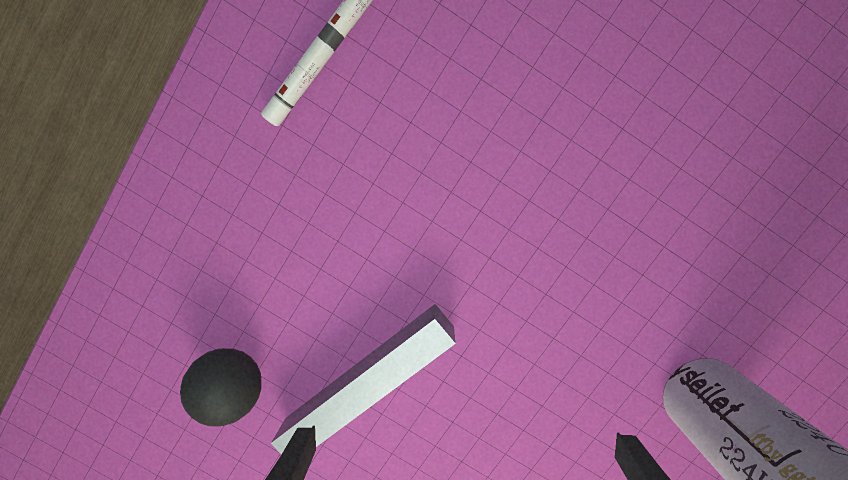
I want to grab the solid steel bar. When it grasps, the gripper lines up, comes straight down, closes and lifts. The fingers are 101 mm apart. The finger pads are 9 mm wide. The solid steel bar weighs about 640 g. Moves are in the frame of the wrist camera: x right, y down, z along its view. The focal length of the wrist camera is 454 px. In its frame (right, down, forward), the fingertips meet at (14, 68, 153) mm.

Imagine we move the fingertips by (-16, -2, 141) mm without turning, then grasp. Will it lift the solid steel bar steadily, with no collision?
No.

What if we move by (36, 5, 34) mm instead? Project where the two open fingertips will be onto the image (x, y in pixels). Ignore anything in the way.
(421, 414) and (668, 420)

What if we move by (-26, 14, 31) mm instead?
(270, 438) and (519, 444)
